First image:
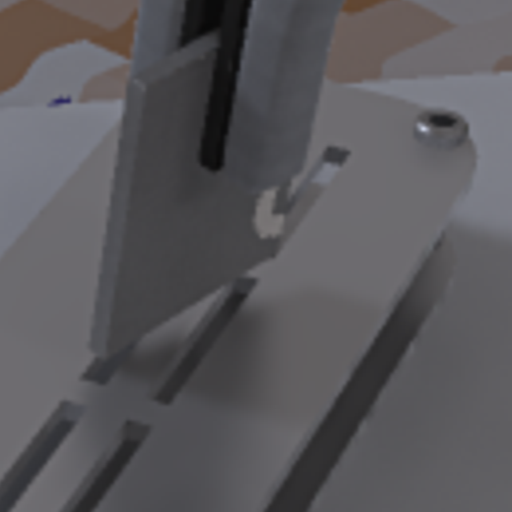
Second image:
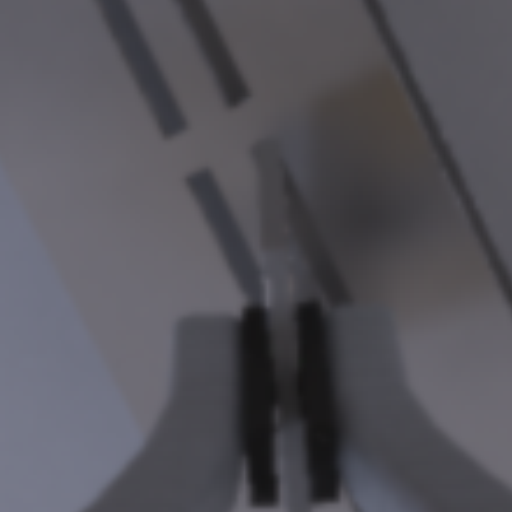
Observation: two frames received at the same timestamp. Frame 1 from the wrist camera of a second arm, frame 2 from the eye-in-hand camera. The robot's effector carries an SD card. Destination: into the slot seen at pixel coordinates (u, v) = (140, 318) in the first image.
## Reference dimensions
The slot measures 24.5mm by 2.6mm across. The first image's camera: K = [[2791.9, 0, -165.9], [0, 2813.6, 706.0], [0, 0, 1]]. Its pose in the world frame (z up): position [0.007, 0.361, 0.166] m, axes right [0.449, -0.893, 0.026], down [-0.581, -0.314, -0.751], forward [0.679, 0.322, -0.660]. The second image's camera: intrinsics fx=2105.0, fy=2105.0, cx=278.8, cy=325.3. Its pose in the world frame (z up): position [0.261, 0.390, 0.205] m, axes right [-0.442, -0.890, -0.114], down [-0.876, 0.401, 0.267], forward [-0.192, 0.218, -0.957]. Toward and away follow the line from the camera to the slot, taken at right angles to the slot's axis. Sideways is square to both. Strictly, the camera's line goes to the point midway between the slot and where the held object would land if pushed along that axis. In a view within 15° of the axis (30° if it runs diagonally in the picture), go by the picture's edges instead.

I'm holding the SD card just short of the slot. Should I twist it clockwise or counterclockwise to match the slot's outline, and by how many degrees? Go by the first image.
Counterclockwise, 22 degrees.

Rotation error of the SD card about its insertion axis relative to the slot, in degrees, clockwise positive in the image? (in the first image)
+22

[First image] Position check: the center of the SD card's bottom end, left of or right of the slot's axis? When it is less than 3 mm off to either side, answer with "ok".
Right

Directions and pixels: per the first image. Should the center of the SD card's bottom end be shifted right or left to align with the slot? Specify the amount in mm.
Left, 3.9 mm

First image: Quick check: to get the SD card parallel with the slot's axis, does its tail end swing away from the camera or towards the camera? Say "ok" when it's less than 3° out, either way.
Away

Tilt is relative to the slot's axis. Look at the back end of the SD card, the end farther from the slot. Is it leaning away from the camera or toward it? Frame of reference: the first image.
Toward it
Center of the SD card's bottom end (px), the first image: (183, 302)
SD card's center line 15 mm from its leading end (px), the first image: (205, 180)
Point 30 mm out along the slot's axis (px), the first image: (173, 37)
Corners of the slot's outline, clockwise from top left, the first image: (174, 255), (198, 262), (104, 386), (79, 378)
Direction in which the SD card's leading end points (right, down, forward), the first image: [-0.04, 0.64, 0.77]
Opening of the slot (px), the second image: (255, 288)
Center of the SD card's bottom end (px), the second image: (279, 263)
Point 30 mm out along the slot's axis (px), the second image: (208, 382)
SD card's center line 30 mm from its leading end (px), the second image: (287, 385)
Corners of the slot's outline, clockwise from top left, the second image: (184, 177), (209, 166), (325, 396), (300, 407)
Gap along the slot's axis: 2.1 mm
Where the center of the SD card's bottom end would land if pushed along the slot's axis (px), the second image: (282, 257)
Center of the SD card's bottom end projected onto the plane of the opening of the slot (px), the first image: (181, 320)

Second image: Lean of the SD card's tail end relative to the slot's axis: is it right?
Yes

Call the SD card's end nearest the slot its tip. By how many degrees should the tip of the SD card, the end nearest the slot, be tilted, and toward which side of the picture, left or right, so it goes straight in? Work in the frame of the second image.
9° to the right
